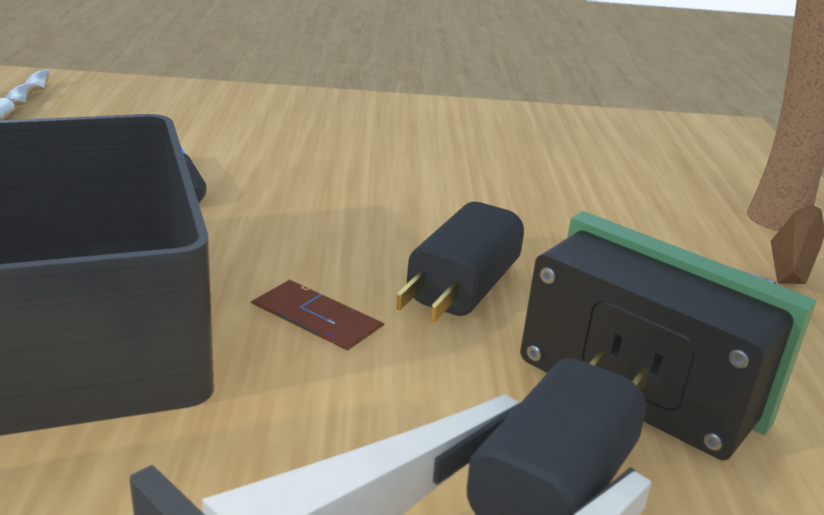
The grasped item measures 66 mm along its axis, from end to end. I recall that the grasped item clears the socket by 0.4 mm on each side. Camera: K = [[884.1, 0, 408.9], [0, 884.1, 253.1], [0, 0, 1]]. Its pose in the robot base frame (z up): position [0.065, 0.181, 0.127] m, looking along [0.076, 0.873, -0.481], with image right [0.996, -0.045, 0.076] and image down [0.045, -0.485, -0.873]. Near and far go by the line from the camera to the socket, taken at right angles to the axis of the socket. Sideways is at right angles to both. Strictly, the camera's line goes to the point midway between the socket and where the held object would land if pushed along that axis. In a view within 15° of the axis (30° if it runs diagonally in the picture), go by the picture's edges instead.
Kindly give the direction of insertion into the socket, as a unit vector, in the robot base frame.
[0.67, 0.74, 0.00]

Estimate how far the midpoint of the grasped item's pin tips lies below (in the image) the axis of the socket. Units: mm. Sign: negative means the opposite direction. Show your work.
Leading end at (622, 368), socket at (635, 355)
Gap along the axis ≈ 8.3 mm
Pushed straight in, it lands at (636, 355)
Its miss has a component of 0.6 px down in the image
Scale that way ≈ 3.61 px/mm
Offset = 0.6 / 3.61 = 0.2 mm
Final answer: 0.2

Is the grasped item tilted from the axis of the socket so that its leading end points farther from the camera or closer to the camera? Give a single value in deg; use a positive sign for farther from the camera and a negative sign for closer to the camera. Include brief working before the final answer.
If it were straight, the grasped item would be seen about 39° from end-on
It's seen about 36° from end-on
Its back end leans 39 - 36 = 3° closer to the camera, so its leading end points farther from the camera
Final answer: 3

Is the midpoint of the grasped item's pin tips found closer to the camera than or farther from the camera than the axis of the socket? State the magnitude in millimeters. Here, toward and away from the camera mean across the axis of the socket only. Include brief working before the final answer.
Leading end at (622, 368), socket at (635, 355)
Gap along the axis ≈ 8.3 mm
Pushed straight in, it lands at (636, 355)
Its miss has a component of 0.4 px closer to the camera
Scale that way ≈ 2.78 px/mm
Offset = 0.4 / 2.78 = 0.1 mm
Final answer: 0.1 mm closer

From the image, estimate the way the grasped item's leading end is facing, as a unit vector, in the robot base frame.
[0.58, 0.81, 0.00]

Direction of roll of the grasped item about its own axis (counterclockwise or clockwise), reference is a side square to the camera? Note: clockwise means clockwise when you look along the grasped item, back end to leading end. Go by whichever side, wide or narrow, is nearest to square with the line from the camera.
counterclockwise

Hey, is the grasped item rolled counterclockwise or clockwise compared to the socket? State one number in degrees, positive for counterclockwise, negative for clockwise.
2

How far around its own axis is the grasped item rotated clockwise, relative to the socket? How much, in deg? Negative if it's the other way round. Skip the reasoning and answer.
-2

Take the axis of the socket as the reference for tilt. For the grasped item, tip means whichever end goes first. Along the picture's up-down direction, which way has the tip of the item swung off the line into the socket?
Upward

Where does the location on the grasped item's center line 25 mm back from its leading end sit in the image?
(587, 412)

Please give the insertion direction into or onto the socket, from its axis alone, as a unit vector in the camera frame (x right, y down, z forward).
[0.64, -0.33, 0.70]

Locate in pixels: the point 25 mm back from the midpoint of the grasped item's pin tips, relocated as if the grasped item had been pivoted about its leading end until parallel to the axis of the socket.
(578, 408)

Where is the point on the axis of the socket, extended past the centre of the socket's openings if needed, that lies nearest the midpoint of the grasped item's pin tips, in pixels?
(622, 367)
